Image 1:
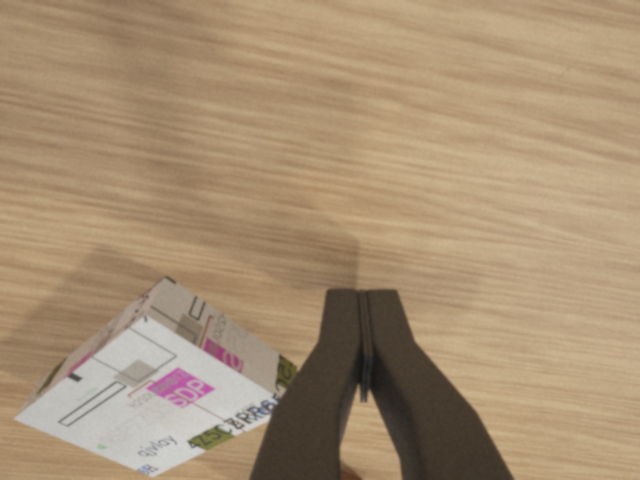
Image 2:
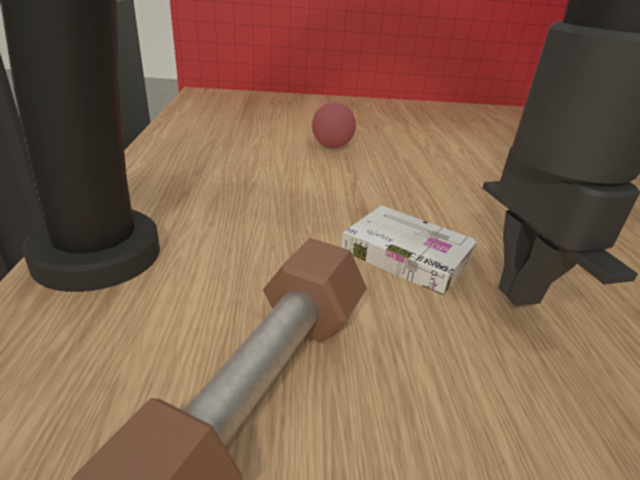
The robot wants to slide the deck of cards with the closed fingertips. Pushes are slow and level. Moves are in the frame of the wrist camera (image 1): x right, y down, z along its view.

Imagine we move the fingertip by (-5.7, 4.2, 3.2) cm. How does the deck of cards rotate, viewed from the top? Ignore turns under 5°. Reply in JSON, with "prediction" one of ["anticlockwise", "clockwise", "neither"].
{"prediction": "clockwise"}

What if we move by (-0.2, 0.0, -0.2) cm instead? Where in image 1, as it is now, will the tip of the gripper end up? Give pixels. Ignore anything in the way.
(353, 314)

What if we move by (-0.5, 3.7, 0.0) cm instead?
(344, 432)

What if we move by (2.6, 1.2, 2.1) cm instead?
(424, 335)
